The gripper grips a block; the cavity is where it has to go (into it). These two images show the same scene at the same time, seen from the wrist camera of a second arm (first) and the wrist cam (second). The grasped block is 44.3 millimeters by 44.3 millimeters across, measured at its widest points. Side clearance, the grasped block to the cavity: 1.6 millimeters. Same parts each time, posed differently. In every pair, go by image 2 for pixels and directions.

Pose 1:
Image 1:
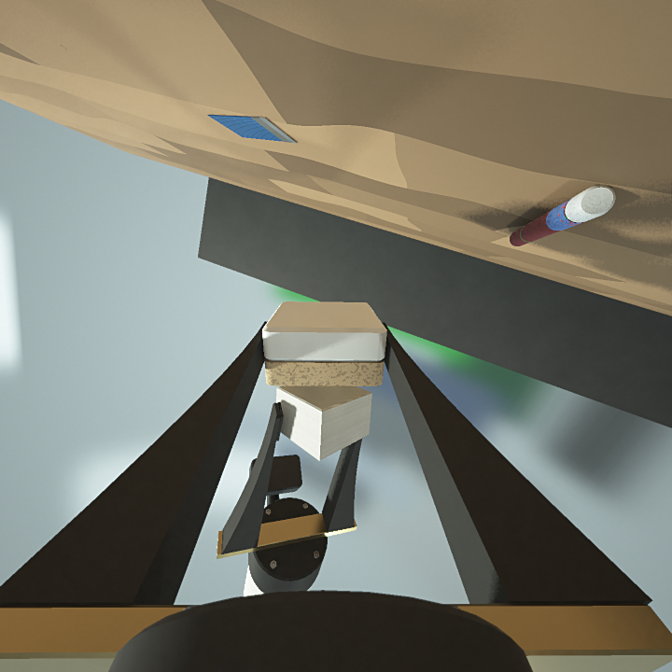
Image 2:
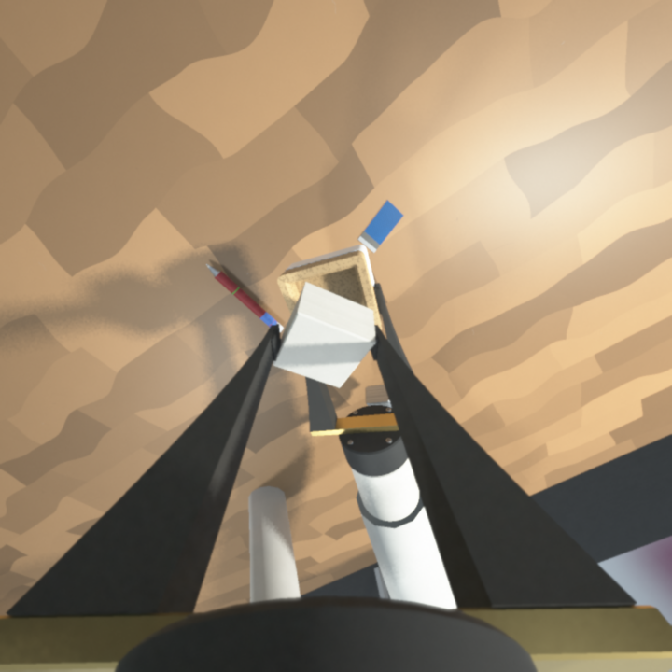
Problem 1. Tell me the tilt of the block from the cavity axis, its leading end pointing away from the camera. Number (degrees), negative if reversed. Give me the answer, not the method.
-7
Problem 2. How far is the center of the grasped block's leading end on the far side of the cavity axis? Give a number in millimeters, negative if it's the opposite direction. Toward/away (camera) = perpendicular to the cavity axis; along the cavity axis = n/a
0.1
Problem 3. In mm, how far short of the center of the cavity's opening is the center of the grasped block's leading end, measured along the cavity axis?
20.6 mm

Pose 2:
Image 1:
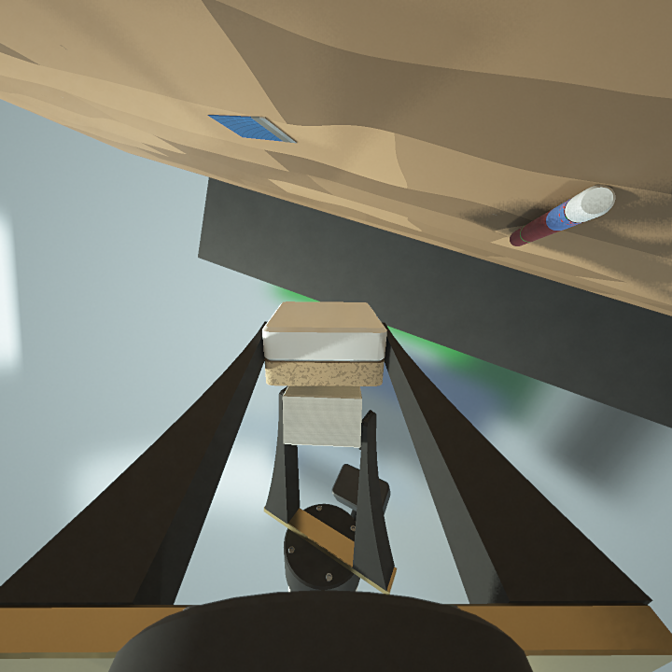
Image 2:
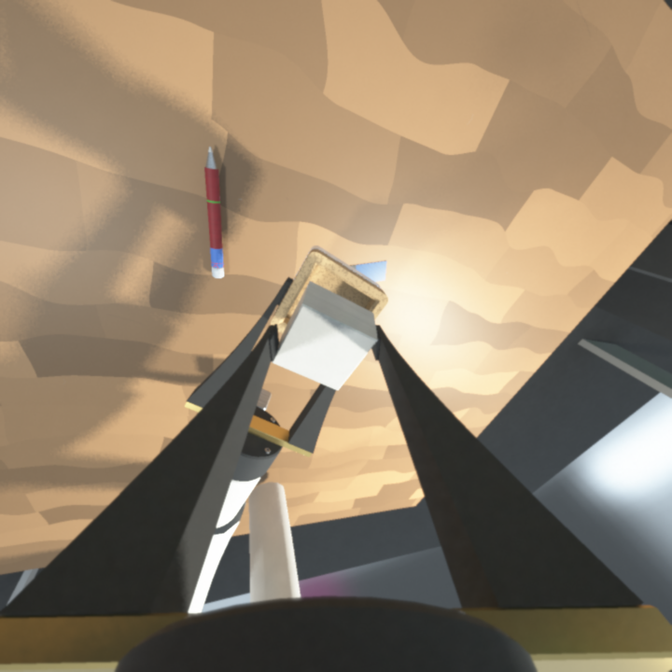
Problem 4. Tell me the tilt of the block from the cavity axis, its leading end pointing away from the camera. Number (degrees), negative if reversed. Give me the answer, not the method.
-8
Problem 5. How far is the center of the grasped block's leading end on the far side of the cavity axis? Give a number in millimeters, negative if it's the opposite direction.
2.2
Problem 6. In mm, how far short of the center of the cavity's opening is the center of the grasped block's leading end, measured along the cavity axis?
13.8 mm

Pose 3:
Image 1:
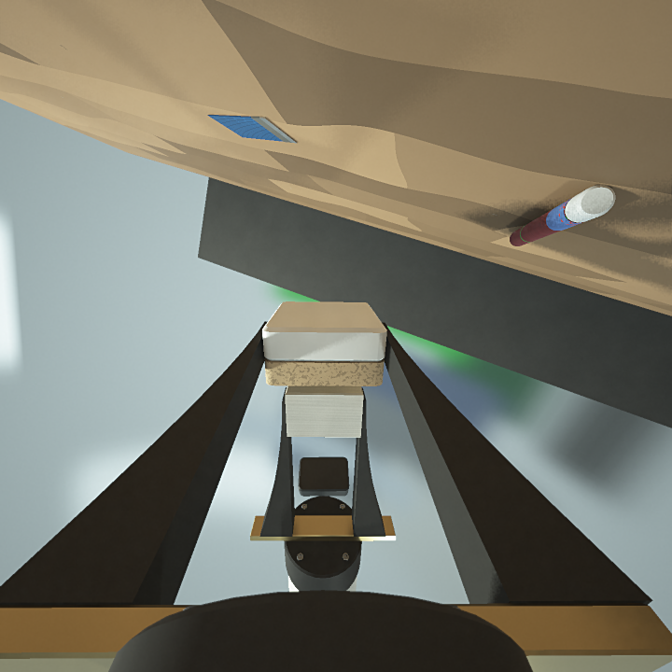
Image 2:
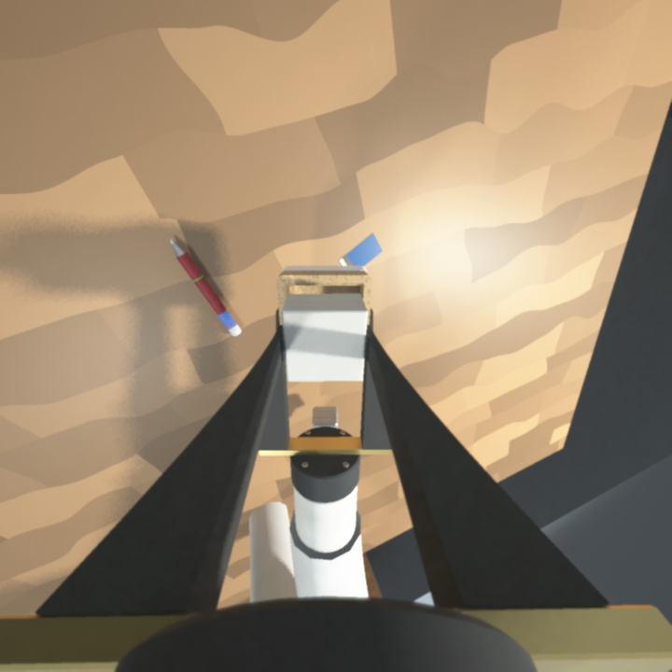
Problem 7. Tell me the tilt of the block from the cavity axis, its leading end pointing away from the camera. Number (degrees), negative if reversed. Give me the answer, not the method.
0
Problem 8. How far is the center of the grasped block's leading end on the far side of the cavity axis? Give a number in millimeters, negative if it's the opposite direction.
0.0
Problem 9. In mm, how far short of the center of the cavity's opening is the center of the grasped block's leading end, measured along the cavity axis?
10.1 mm

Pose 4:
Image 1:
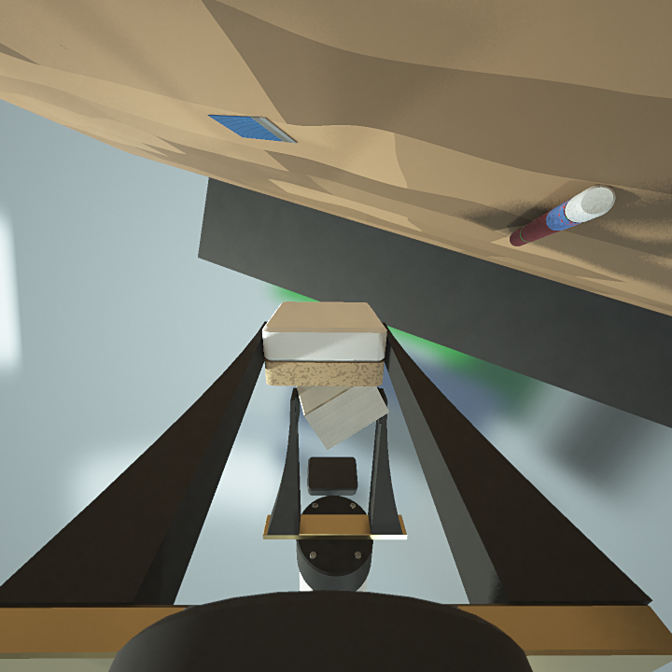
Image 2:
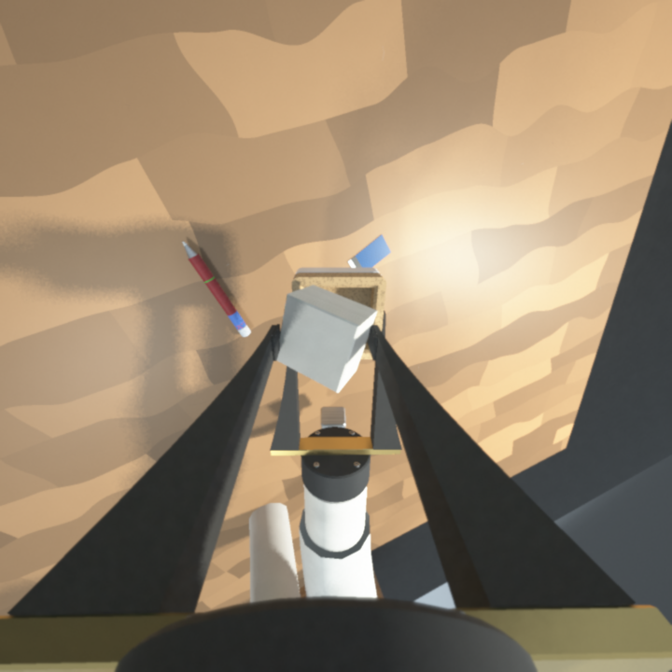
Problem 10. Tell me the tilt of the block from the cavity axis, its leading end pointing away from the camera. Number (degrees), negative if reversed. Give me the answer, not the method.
8
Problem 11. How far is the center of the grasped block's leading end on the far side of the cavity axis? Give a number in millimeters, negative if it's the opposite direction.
-1.0
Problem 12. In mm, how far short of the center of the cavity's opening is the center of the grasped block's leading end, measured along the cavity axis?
12.7 mm
